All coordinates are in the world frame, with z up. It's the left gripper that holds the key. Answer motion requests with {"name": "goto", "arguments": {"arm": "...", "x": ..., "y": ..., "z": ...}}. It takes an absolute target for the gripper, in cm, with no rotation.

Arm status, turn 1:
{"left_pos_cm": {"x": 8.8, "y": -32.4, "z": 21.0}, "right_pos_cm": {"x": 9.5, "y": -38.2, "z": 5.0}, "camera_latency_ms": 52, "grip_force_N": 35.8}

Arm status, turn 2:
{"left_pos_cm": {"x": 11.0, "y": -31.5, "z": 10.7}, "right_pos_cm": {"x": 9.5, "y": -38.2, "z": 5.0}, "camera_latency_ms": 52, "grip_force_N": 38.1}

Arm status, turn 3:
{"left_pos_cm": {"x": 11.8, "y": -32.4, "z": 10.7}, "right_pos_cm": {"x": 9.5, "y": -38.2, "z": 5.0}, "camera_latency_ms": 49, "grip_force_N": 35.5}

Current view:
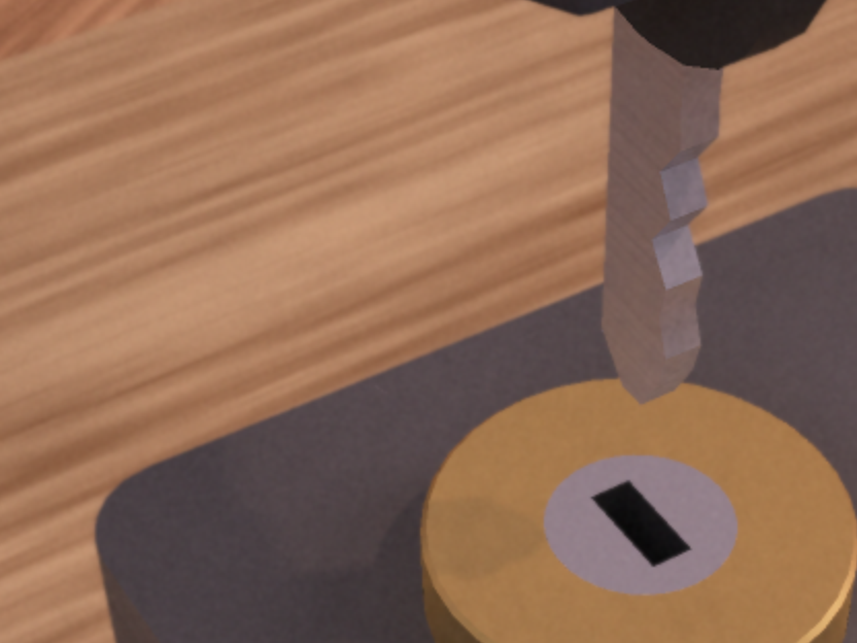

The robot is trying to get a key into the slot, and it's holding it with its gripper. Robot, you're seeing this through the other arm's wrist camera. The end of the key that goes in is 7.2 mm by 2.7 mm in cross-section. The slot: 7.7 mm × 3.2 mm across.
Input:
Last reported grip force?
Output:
35.5 N
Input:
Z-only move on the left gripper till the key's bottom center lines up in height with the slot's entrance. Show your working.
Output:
Now at {"x": 11.8, "y": -32.4, "z": 10.7}
Move by {"x": 0.0, "y": 0.0, "z": -1.2}
x: 11.8 + 0.0 = 11.8
y: -32.4 + 0.0 = -32.4
z: 10.7 - 1.2 = 9.5
Final answer: {"name": "goto", "arguments": {"arm": "left", "x": 11.8, "y": -32.4, "z": 9.5}}
